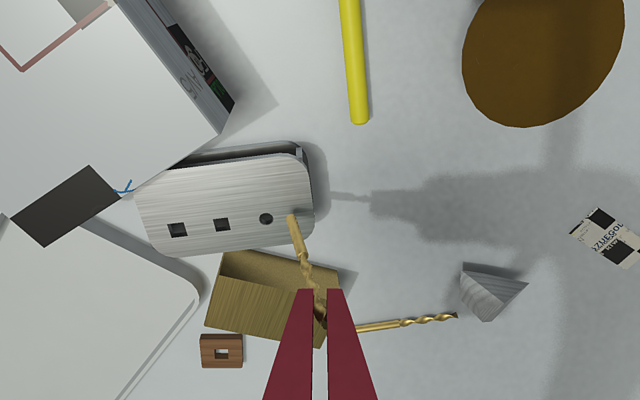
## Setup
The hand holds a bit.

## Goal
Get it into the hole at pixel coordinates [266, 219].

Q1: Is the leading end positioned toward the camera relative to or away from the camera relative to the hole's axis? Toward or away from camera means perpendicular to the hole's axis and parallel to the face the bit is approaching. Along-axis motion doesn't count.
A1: toward
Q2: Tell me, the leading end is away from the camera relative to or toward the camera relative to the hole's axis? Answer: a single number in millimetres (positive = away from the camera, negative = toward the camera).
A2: -5.3
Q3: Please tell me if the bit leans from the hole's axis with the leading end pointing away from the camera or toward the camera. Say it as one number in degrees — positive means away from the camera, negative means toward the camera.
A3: -1
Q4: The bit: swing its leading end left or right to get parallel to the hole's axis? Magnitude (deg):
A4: right, 10°
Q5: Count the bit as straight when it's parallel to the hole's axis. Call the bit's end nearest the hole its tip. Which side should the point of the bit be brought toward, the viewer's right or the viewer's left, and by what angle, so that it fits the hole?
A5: The viewer's right, 10°
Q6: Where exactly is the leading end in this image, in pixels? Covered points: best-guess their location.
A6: (290, 218)
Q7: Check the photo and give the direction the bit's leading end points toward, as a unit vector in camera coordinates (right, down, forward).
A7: [-0.23, -0.49, 0.84]
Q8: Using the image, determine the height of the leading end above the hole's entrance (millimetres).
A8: 6.5 mm
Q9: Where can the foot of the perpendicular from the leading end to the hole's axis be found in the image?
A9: (265, 226)
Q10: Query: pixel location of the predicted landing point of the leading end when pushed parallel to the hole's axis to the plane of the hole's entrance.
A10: (290, 211)
